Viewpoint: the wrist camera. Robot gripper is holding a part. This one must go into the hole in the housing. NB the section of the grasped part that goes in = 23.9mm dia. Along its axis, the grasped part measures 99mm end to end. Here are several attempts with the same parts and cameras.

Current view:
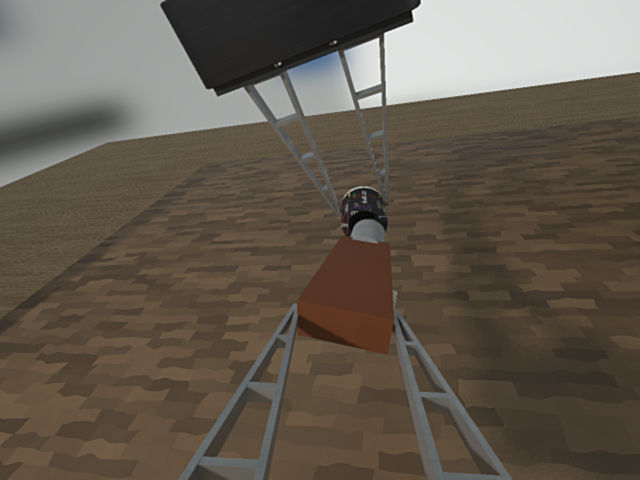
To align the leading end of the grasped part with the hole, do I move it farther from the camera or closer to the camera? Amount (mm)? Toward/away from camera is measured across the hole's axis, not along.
Closer, 0.8 mm
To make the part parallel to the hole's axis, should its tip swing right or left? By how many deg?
Left, 11°
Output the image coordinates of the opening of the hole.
(364, 224)

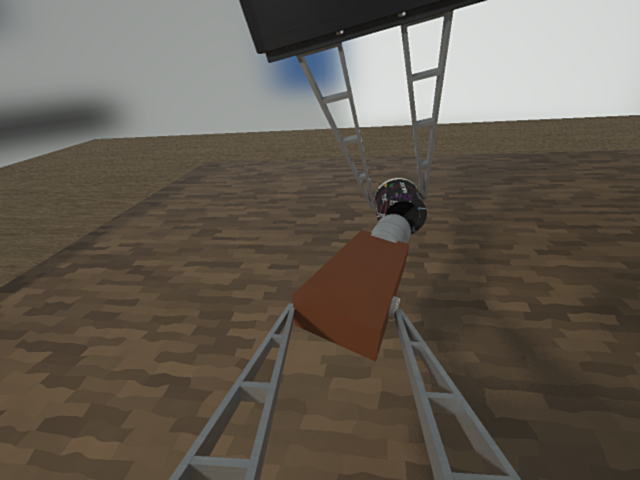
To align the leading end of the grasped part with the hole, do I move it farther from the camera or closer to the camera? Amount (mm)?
Closer, 1.7 mm
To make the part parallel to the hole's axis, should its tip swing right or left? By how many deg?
Left, 25°
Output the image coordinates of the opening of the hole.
(402, 216)

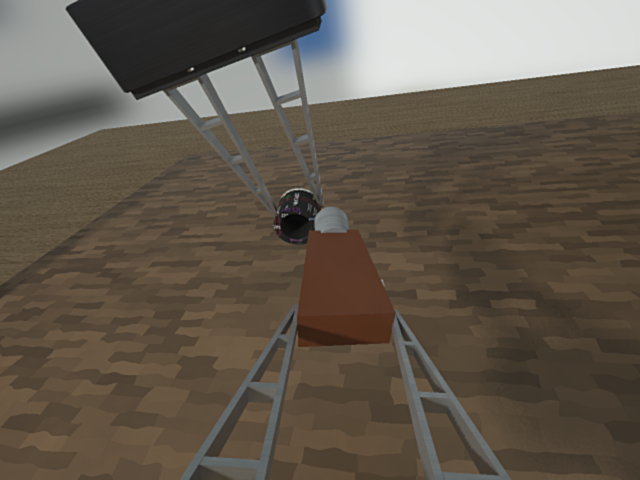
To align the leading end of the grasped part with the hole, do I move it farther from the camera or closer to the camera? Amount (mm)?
Farther, 16.5 mm
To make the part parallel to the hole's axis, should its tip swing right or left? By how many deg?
Right, 6°
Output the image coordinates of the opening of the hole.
(296, 227)

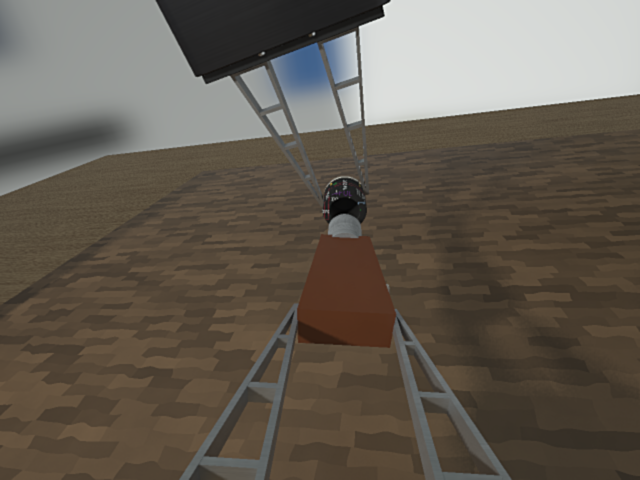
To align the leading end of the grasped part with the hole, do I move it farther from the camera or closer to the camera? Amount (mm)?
Closer, 0.2 mm
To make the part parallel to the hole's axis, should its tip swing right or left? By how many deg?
0°
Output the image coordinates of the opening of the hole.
(344, 211)

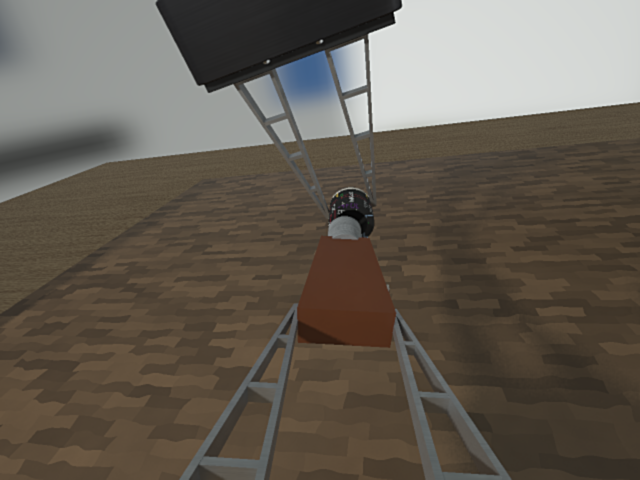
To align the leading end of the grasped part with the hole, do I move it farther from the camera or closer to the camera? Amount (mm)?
Farther, 1.4 mm
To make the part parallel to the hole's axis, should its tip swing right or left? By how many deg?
0°
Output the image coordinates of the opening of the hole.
(351, 224)
